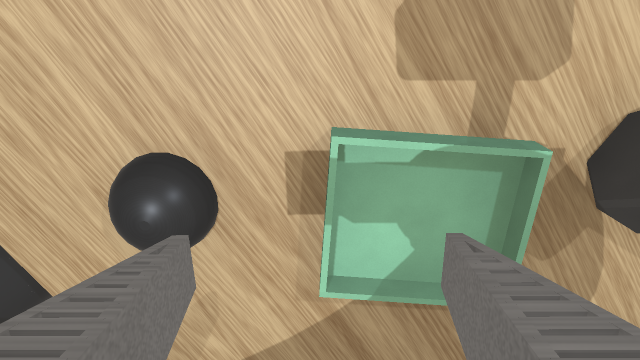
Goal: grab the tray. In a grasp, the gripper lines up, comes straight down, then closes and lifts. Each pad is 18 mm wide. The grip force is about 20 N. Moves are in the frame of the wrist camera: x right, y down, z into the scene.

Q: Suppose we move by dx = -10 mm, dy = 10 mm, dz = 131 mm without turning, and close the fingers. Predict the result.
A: It's held firmly, and lifts cleanly.
